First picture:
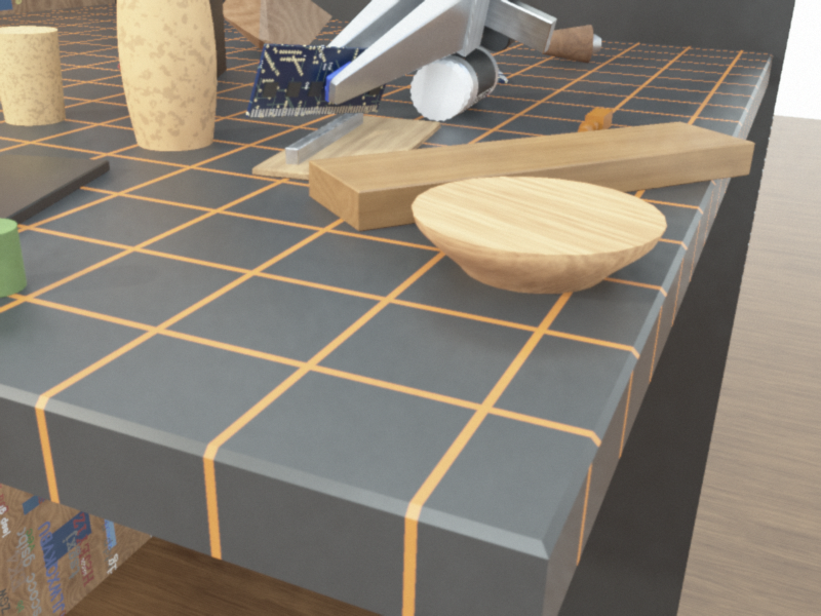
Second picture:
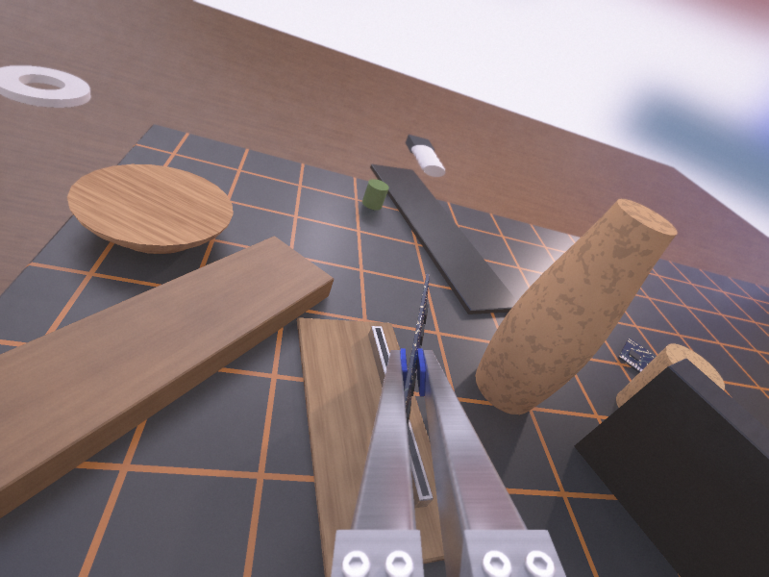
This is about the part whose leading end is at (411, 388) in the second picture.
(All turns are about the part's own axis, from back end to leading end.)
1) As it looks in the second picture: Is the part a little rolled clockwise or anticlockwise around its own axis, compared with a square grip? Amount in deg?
11° clockwise
